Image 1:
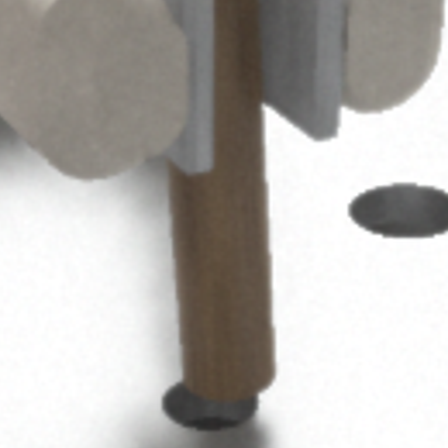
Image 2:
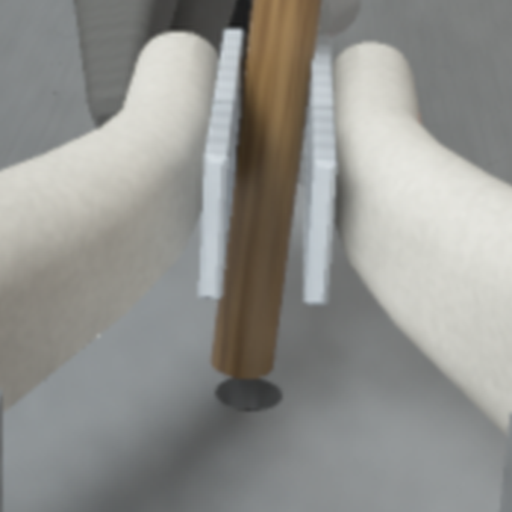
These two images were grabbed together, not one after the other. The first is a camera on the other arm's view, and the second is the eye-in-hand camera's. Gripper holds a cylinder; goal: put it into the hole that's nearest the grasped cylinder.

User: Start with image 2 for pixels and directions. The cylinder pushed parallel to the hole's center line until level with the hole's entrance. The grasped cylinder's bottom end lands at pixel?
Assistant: (239, 387)
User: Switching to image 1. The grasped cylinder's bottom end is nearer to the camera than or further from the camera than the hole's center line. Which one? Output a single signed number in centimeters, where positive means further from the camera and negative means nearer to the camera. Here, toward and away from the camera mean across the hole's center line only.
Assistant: -0.05
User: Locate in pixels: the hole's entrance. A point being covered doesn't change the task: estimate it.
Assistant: (210, 402)
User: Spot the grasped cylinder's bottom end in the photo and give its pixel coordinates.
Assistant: (229, 373)
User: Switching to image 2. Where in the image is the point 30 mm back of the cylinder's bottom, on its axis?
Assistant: (282, 45)
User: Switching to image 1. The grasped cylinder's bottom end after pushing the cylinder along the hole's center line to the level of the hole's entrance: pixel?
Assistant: (230, 406)
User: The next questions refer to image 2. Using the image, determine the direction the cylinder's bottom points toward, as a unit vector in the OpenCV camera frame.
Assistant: [-0.13, 0.95, 0.29]
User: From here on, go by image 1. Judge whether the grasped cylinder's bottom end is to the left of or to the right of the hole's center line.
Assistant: right
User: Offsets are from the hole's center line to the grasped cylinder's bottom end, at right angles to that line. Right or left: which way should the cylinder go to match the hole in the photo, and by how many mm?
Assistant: Left, 1.2 mm
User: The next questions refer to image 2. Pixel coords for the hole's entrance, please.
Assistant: (248, 393)
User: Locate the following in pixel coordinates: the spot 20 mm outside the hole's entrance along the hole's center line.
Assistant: (266, 186)
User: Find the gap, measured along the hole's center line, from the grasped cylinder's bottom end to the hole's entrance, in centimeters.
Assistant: 0.24 cm
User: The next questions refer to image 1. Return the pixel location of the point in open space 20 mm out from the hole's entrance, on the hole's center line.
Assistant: (201, 109)
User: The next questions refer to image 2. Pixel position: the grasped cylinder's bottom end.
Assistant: (241, 363)
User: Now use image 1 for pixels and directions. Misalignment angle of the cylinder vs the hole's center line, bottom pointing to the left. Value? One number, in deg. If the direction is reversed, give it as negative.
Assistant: -2
